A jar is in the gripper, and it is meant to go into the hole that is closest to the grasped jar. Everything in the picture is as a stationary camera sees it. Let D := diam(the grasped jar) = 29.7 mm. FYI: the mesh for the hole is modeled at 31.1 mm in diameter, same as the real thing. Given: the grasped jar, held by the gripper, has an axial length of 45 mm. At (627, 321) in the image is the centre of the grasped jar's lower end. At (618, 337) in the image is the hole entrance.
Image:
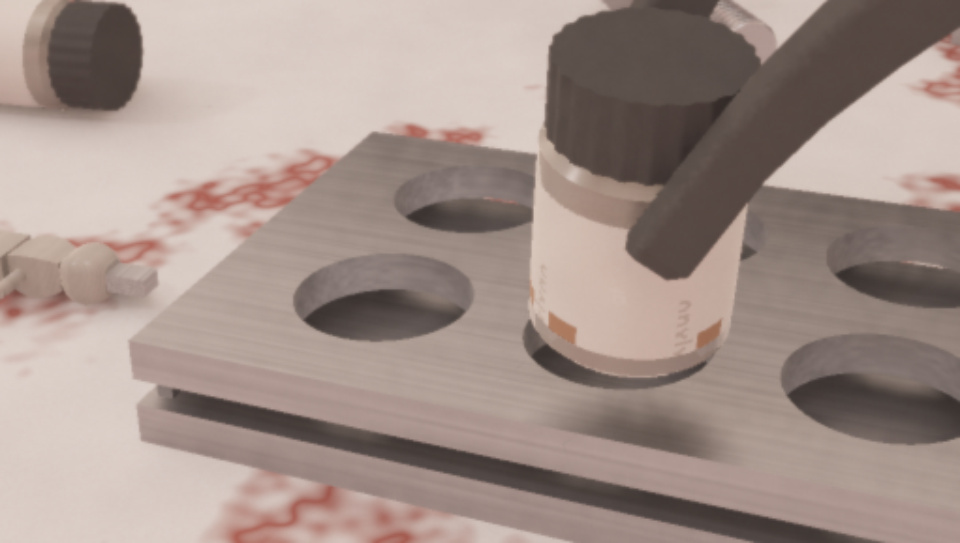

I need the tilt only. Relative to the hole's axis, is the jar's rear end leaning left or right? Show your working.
Leading end at (627, 321)
30 mm back along its center line: (644, 150)
If it were straight, that would be at (632, 136)
The difference has a component of 12.2 px right
At about 7.19 px/mm, that's 12.2 / 7.19 = 1.7 mm
Its rear end leans asin(1.7 / 30) = 3° that way, so its leading end points left
=> right
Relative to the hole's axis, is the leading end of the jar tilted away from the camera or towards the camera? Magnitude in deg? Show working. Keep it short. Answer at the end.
If it were straight, the jar would be seen about 60° from end-on
It's seen about 52° from end-on
Its rear end leans 60 - 52 = 8° towards the camera, so its leading end points away from the camera
=> 8 degrees away
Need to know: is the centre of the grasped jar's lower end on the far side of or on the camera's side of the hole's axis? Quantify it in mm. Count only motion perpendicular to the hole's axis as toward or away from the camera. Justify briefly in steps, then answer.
Leading end at (627, 321), hole at (618, 337)
Gap along the axis ≈ 11.2 mm
Pushed straight in, it lands at (626, 385)
Its miss has a component of 47.8 px towards the camera
Scale that way ≈ 3.34 px/mm
Offset = 47.8 / 3.34 = 14.3 mm
=> 14.3 mm to the camera's side
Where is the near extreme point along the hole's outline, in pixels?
(617, 389)
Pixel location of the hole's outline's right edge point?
(716, 341)
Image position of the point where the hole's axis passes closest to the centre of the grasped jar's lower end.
(620, 276)
